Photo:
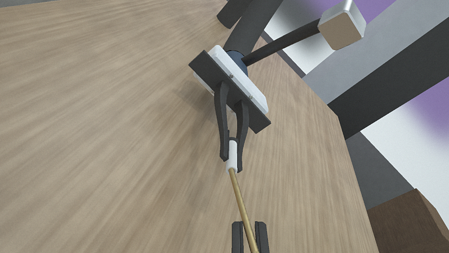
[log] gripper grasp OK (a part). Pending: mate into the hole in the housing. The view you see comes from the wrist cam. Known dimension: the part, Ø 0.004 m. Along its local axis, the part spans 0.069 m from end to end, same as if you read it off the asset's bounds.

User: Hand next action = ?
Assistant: Swing the part's back end 10 degrees left and 5 degrees farther from the camera, pivoting on its leading end. Shift the part 6 mm farther from the camera. Then push it straight in.
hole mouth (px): (231, 171)
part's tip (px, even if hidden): (231, 169)
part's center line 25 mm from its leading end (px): (237, 193)
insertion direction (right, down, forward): [0.03, -0.53, 0.85]
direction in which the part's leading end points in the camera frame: [-0.15, -0.44, 0.88]
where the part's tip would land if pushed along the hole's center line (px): (231, 165)
